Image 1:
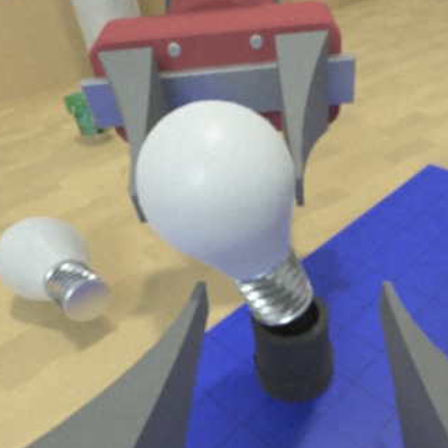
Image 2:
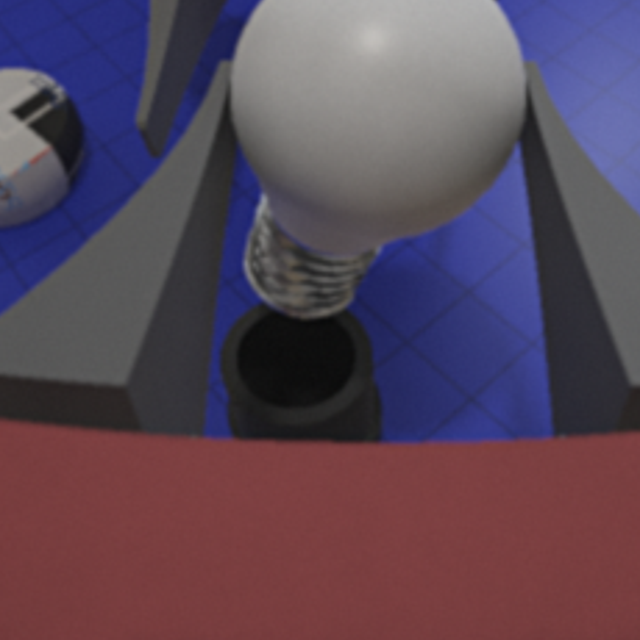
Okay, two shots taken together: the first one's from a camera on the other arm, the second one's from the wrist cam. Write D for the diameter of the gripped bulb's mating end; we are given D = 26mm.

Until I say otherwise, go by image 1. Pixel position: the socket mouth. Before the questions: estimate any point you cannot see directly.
x=289, y=314
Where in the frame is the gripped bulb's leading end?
x=283, y=301
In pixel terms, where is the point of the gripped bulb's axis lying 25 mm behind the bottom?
x=258, y=255
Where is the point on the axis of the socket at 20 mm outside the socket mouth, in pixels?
x=285, y=280
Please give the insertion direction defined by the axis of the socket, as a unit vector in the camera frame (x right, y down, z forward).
[0.07, 0.75, 0.66]
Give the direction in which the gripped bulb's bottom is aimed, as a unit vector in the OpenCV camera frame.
[0.36, 0.70, 0.62]
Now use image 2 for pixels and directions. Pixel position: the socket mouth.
x=295, y=356
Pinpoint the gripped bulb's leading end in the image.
x=300, y=269
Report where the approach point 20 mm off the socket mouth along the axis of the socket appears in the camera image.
x=288, y=309
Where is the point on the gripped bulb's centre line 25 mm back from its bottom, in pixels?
x=330, y=202
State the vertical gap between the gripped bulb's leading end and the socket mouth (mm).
18.7
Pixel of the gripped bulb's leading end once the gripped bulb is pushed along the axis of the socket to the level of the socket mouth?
x=306, y=315
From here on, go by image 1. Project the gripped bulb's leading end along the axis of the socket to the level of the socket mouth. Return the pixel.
x=287, y=333
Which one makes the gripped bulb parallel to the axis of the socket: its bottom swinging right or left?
left
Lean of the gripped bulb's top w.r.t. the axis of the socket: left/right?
left
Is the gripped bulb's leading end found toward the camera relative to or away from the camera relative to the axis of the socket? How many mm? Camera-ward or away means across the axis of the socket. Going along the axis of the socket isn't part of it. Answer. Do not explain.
11.2 mm toward
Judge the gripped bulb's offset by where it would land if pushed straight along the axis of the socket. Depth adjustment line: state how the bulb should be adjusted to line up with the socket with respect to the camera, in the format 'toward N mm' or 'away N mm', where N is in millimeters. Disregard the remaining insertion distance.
away 11.2 mm
